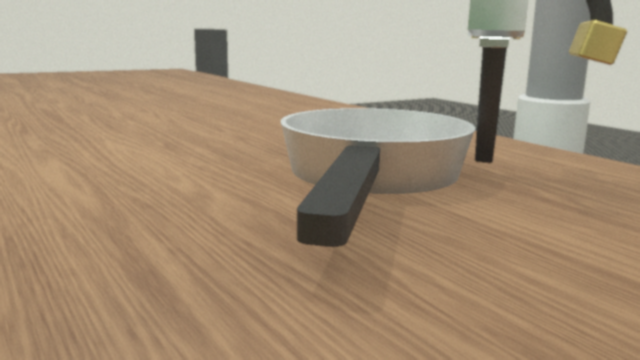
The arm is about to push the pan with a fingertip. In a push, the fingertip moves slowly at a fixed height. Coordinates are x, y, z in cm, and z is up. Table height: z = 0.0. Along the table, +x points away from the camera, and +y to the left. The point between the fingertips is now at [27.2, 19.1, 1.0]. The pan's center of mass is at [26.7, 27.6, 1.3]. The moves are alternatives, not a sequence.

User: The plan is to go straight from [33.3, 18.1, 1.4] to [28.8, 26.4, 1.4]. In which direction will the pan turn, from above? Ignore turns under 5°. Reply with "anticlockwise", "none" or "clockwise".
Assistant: anticlockwise

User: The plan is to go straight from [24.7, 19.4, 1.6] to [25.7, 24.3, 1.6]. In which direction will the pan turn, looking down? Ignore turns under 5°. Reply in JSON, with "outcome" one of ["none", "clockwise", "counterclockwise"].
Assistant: {"outcome": "none"}

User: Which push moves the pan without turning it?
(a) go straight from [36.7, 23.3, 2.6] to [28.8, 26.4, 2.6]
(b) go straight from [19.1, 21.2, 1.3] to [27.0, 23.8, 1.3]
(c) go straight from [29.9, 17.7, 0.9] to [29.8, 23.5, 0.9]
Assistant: (a)

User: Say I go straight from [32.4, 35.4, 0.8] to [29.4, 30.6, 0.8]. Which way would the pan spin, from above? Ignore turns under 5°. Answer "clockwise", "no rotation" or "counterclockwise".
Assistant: no rotation

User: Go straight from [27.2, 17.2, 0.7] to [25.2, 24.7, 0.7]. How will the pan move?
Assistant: It slides, and turns clockwise by about 10° (seen from above).

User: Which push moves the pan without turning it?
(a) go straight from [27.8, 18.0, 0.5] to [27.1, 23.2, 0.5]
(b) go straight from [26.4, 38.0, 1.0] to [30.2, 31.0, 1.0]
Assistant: (a)

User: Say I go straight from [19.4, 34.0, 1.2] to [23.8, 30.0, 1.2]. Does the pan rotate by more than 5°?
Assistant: No.

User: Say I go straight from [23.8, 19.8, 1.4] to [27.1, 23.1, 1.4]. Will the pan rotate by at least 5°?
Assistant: Yes

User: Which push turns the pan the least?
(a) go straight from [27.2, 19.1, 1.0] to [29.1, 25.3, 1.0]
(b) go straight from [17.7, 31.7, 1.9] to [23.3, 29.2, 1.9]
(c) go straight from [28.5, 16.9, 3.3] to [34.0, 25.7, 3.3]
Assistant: (b)

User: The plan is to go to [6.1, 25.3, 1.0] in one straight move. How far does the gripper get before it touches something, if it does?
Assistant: All the way
